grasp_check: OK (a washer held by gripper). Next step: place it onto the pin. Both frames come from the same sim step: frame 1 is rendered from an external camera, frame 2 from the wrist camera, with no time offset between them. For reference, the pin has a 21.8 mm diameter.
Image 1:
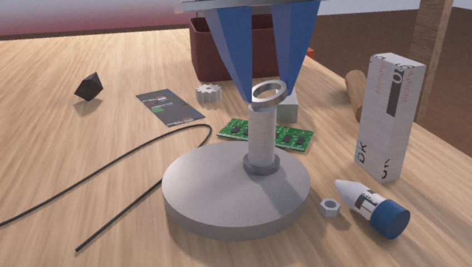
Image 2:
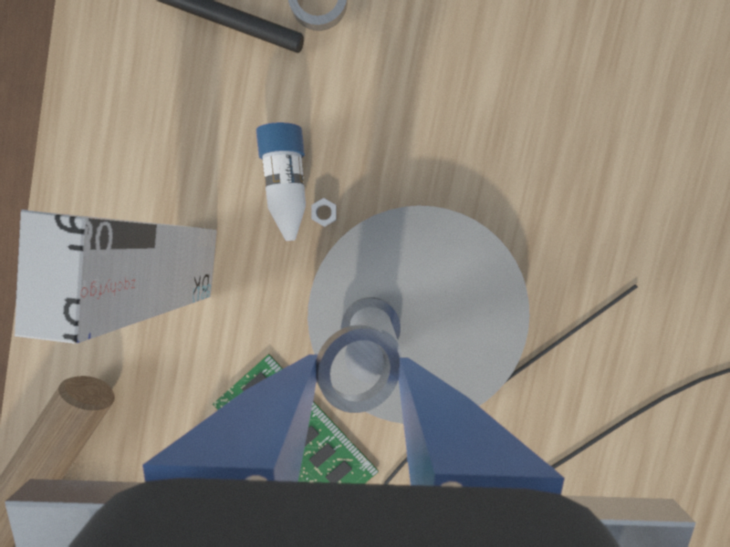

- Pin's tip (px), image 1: [262, 106]
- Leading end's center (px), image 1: [268, 97]
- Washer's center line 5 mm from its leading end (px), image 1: [267, 91]
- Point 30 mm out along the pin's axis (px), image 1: [263, 68]
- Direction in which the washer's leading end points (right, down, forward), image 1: [0.31, 0.78, 0.54]
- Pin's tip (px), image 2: [373, 356]
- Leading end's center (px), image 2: [355, 365]
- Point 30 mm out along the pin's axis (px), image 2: [375, 385]
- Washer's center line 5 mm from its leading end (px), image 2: [360, 370]
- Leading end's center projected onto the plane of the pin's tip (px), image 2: [356, 360]
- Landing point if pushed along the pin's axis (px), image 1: [268, 104]

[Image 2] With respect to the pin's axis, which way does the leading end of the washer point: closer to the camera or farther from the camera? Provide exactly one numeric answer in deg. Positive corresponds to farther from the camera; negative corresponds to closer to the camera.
-1

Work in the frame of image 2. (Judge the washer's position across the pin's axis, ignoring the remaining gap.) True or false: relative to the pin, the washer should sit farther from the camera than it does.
False

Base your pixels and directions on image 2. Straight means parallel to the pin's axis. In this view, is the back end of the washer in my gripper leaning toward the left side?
No

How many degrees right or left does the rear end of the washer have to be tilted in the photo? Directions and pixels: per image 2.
19° left.

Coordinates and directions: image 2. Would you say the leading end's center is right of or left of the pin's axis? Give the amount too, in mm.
6.6 mm left

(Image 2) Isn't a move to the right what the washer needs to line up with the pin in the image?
Yes

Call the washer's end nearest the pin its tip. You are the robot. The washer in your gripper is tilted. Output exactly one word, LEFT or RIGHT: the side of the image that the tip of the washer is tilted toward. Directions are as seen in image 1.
RIGHT

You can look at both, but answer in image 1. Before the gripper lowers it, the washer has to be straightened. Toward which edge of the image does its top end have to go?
Right
